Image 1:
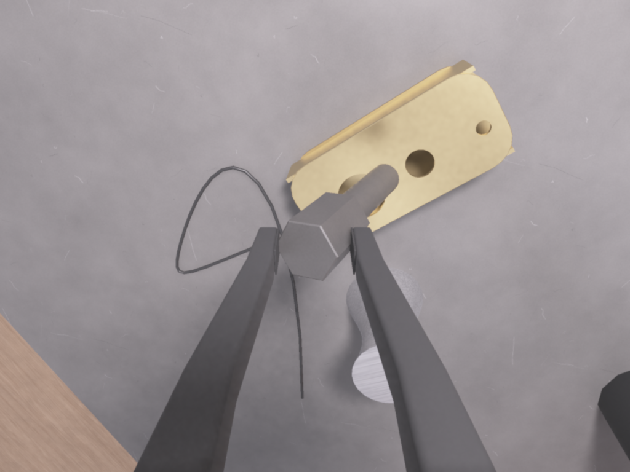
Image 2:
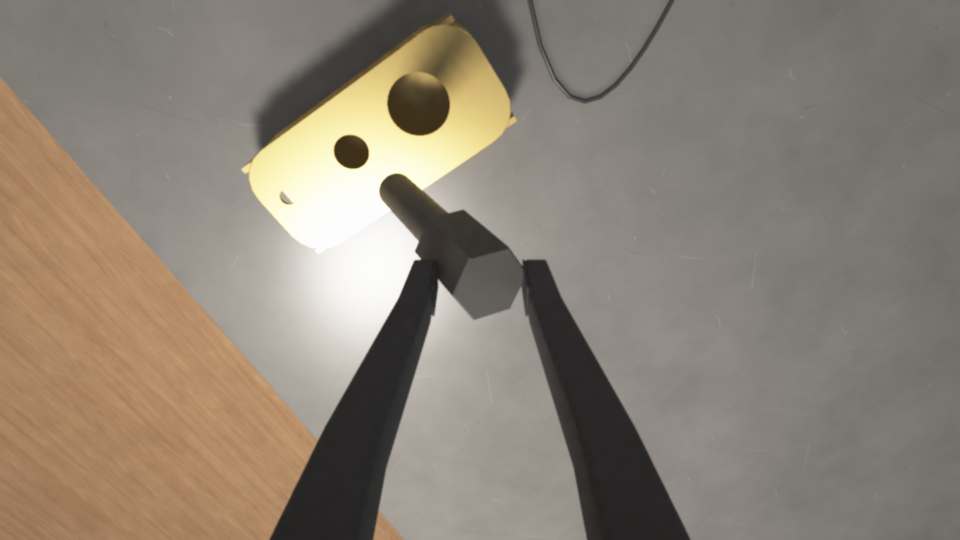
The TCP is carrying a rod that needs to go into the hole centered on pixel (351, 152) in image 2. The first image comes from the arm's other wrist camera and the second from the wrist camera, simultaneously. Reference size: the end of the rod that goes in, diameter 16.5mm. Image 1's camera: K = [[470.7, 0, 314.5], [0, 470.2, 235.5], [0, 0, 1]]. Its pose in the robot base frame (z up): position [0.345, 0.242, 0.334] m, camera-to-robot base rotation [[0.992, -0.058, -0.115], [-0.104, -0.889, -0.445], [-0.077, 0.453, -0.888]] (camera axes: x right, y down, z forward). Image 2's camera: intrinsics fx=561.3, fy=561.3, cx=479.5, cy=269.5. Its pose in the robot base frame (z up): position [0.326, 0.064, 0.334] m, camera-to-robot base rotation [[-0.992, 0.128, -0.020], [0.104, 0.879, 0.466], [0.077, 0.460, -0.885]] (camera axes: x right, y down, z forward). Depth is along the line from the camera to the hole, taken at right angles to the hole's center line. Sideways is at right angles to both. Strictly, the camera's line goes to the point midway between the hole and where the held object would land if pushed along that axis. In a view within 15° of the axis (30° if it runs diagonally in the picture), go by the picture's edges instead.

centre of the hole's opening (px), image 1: (419, 163)
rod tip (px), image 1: (384, 178)
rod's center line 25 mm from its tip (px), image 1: (369, 192)
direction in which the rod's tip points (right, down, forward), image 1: [0.44, -0.39, 0.81]
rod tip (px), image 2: (395, 189)
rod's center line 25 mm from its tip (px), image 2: (414, 208)
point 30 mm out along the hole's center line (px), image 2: (343, 169)
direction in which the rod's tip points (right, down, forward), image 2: [-0.44, -0.43, 0.79]
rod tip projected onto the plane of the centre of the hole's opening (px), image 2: (400, 161)
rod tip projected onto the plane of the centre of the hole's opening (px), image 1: (381, 154)

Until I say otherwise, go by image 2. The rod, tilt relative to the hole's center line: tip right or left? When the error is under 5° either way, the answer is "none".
left

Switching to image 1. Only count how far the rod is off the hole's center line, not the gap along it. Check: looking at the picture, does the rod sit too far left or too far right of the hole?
Too far left

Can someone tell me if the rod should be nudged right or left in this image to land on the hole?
It should be nudged right.
